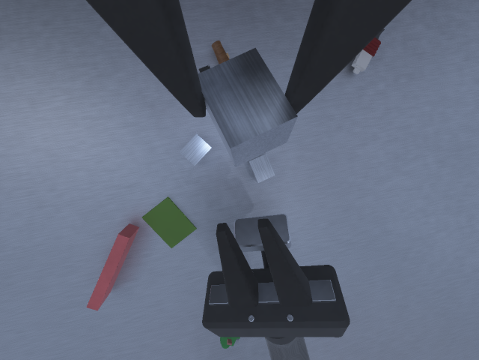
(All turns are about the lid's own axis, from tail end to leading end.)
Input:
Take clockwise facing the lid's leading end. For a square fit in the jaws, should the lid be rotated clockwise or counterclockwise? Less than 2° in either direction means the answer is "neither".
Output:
counterclockwise

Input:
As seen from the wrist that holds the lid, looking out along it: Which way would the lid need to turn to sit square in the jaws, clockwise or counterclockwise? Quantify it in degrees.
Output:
26° clockwise

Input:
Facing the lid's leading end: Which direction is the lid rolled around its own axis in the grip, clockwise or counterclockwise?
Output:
clockwise

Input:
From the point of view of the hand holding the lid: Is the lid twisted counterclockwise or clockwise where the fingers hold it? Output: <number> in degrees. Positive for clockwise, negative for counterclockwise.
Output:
-26
